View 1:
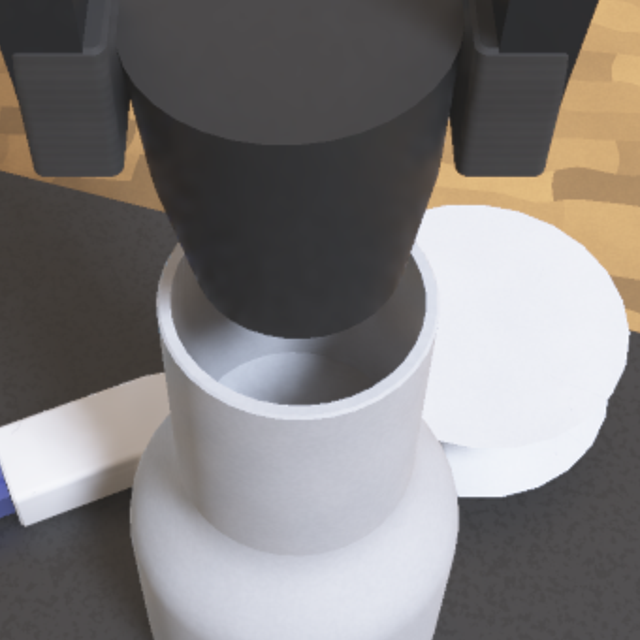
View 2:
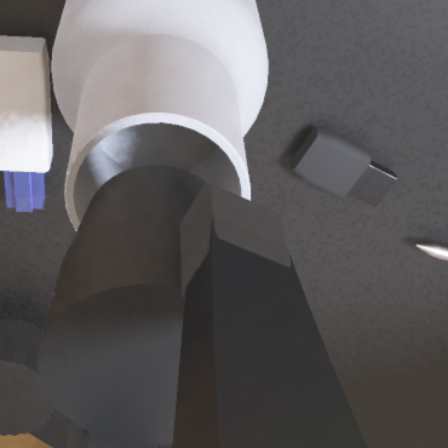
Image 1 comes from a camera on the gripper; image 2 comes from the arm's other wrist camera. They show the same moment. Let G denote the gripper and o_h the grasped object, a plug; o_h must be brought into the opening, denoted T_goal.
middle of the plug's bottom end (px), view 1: (299, 249)
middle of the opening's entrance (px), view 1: (298, 295)
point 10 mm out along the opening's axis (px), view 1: (299, 248)
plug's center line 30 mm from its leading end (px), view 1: (291, 77)
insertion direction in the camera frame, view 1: [0.00, 0.58, 0.81]
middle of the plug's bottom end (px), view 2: (156, 225)
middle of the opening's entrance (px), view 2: (157, 199)
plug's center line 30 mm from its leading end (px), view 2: (152, 333)
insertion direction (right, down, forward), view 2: [0.00, -0.62, 0.78]
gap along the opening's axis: 9.6 mm
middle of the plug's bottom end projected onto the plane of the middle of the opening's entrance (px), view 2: (157, 199)
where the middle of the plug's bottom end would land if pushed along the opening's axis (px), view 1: (298, 294)
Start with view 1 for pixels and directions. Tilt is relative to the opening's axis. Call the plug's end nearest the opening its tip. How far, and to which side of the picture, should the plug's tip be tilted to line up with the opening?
2° to the left
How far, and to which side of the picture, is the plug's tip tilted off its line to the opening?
2° to the right
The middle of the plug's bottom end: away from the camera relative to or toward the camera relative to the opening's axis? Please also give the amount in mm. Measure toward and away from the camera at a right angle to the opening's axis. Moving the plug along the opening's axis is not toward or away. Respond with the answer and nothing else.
away, 0.1 mm
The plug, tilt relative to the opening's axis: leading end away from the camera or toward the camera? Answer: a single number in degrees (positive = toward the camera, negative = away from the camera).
-1
